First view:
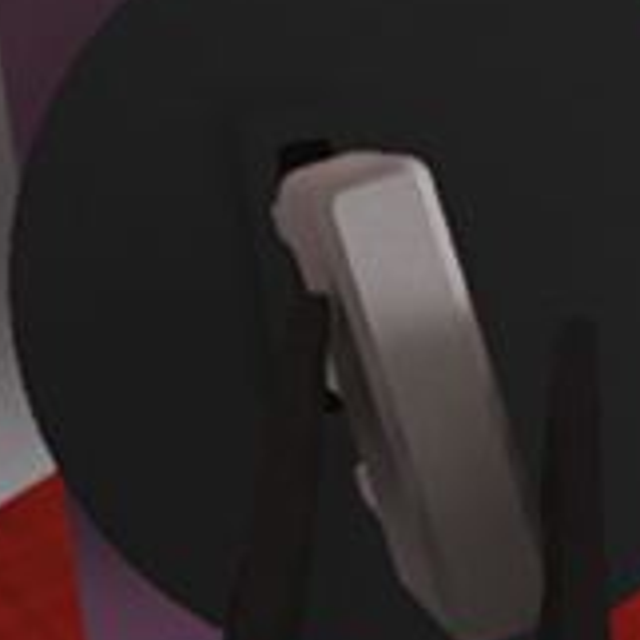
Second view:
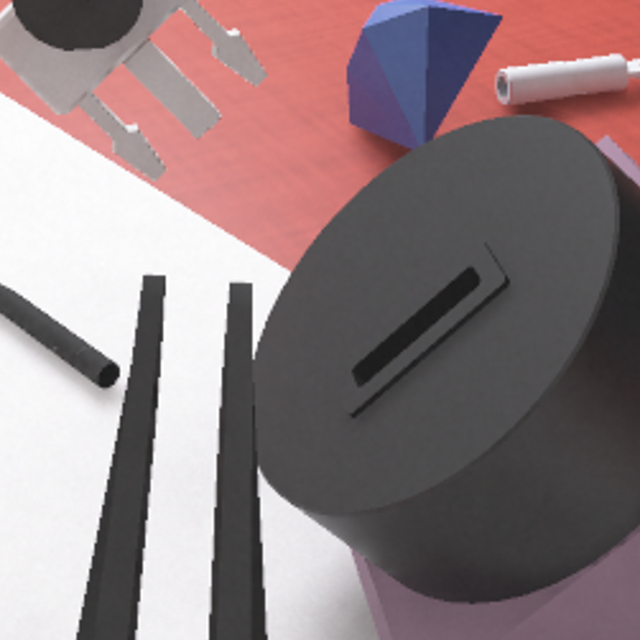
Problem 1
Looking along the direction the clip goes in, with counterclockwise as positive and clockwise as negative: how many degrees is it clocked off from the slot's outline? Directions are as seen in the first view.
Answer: 9°

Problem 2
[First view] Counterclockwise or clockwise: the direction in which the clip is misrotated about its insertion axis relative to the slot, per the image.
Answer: counterclockwise

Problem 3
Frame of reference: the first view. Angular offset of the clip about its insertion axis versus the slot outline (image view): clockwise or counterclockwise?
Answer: counterclockwise

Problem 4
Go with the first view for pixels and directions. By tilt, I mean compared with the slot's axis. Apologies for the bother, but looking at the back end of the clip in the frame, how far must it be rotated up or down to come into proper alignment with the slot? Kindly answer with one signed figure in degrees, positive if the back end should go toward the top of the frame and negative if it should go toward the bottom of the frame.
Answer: +3°

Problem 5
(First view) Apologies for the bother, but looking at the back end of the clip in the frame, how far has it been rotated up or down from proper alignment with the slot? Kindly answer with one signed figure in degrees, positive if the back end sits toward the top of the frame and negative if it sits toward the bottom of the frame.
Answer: -3°

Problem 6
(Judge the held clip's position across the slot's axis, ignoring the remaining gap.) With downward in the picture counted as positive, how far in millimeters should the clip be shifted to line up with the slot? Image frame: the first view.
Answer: -3.9 mm

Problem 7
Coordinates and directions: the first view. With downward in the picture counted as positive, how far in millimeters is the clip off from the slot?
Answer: +3.9 mm

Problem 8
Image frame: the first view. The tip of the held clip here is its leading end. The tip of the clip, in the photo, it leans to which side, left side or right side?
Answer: left

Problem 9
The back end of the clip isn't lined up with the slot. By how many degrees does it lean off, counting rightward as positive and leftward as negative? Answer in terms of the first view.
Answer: +9°

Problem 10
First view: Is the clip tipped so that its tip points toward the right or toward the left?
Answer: Its tip points toward the left.

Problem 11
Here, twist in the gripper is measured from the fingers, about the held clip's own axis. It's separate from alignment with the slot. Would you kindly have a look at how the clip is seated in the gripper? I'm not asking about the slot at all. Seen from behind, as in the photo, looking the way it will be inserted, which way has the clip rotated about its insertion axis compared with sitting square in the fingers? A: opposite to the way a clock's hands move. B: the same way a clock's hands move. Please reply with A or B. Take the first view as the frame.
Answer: A

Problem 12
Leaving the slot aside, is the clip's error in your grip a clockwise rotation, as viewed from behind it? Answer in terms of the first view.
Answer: No

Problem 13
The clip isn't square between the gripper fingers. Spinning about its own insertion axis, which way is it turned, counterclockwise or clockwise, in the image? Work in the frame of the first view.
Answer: counterclockwise

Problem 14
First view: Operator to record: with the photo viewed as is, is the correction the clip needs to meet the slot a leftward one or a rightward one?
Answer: Leftward

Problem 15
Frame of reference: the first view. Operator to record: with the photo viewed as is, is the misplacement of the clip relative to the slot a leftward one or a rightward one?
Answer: Rightward

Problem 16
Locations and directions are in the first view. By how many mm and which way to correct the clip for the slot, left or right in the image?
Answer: 1.0 mm left
